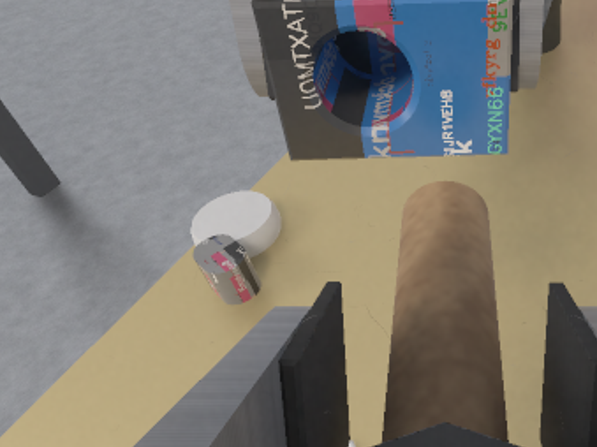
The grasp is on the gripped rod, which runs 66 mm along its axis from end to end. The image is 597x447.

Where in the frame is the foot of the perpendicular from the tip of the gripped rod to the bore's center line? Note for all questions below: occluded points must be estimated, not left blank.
[348, 145]

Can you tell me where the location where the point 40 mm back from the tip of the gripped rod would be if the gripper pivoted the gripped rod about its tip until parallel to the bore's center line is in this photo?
[445, 416]

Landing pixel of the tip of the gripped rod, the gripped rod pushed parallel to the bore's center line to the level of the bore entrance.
[445, 152]

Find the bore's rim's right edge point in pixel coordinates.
[413, 91]

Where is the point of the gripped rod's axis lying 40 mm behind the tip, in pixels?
[445, 416]

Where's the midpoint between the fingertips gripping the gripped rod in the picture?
[445, 363]

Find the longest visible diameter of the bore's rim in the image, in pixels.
105 px

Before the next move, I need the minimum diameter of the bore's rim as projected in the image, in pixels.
93 px

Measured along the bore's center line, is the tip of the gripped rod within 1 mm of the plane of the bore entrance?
no

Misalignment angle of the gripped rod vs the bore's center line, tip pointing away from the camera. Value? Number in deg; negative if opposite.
0

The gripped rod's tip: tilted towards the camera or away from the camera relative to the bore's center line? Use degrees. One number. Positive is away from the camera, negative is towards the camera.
0

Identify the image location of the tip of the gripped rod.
[445, 217]

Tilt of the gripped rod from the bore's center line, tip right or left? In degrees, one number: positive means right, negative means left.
0

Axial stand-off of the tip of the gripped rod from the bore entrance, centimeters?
2.14 cm

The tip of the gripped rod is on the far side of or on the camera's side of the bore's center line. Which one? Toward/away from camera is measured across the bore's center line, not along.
far side
